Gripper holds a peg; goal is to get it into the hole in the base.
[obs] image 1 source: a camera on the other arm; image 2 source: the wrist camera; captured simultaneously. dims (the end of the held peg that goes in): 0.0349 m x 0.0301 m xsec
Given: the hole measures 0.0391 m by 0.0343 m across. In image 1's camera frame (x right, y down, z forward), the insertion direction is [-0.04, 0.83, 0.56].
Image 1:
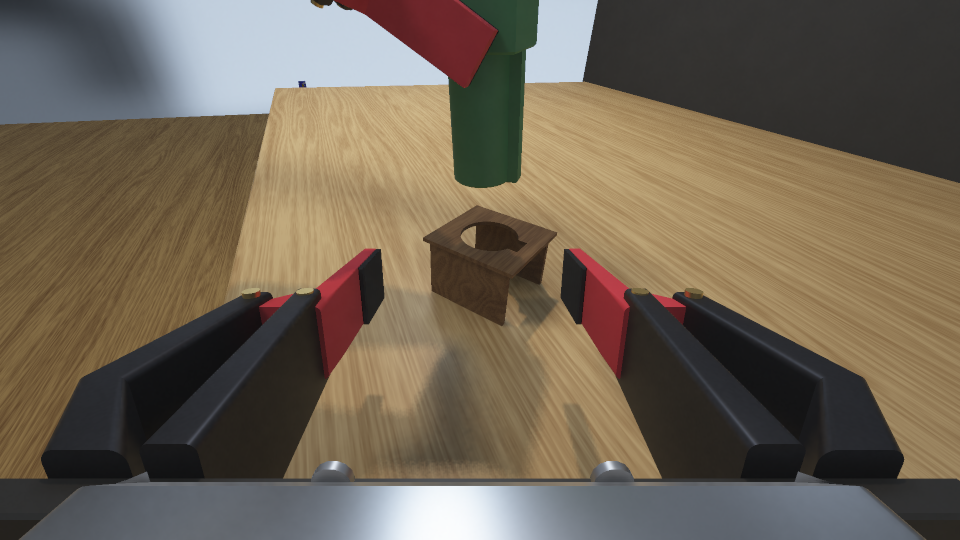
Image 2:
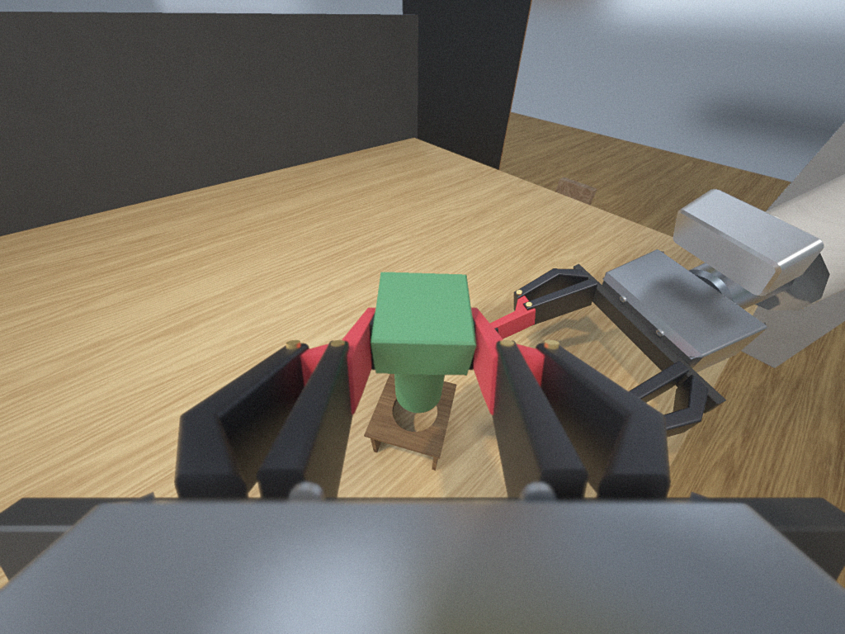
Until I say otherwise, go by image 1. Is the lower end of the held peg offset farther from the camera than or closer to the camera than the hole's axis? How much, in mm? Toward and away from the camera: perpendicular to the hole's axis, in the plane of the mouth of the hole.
0.8 mm closer

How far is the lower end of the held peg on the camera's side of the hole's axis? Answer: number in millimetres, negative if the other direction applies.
0.8

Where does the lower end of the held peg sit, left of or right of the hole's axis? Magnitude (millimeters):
6.1 mm left

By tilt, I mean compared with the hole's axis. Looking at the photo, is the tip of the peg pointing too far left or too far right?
It's pointing too far right.

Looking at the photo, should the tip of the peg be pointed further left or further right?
It should be pointed further left.

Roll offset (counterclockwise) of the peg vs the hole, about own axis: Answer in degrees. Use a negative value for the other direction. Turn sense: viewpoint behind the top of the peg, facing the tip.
16

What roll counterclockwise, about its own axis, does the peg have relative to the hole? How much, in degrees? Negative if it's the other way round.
16
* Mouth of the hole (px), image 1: x=489, y=235
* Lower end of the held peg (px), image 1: x=482, y=177
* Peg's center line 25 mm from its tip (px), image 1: x=481, y=129
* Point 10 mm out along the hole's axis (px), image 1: x=490, y=220
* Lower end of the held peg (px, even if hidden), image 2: x=418, y=391
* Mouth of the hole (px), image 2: x=414, y=409
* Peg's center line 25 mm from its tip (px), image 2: x=419, y=372
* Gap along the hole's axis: 35.6 mm
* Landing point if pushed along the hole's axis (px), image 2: x=418, y=416
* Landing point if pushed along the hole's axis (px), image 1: x=479, y=235
